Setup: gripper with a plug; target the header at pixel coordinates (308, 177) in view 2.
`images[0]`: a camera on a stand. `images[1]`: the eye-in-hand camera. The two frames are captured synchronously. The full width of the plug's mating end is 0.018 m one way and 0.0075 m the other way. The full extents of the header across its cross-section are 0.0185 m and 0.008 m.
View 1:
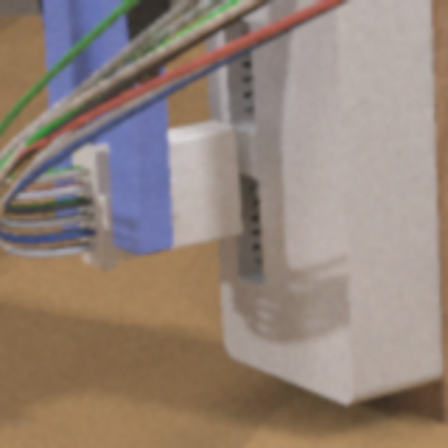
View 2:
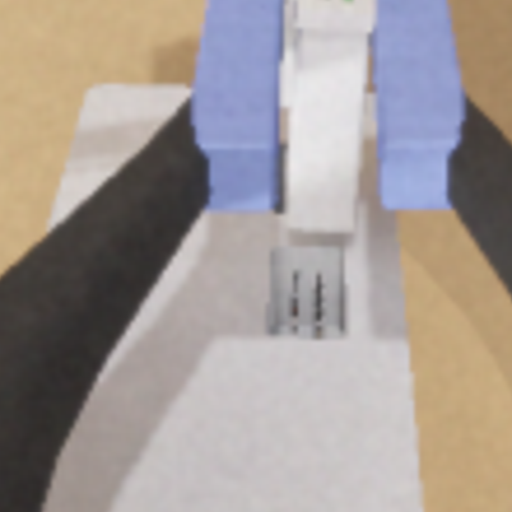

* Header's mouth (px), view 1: (248, 229)
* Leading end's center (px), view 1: (228, 177)
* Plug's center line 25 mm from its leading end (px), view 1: (95, 206)
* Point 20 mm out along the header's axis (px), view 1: (146, 251)
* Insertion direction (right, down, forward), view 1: [0.83, -0.26, 0.50]
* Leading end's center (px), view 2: (319, 194)
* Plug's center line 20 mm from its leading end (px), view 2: (331, 32)
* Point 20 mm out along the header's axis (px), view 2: (313, 22)
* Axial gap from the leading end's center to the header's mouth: 0.3 cm
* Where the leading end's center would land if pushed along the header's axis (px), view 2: (318, 214)
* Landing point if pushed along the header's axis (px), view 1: (241, 174)
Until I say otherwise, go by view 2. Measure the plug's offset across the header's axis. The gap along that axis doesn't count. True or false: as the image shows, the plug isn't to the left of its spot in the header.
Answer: True
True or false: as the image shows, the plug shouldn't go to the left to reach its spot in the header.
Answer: False
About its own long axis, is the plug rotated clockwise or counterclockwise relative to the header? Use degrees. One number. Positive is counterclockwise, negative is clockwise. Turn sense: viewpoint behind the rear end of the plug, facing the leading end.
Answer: 0
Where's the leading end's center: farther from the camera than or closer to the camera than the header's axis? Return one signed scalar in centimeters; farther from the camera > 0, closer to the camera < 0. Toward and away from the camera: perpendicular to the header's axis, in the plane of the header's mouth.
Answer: -0.9
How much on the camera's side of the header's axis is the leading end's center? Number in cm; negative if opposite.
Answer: 0.9
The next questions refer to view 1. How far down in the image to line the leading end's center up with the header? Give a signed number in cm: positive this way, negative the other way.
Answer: 0.9
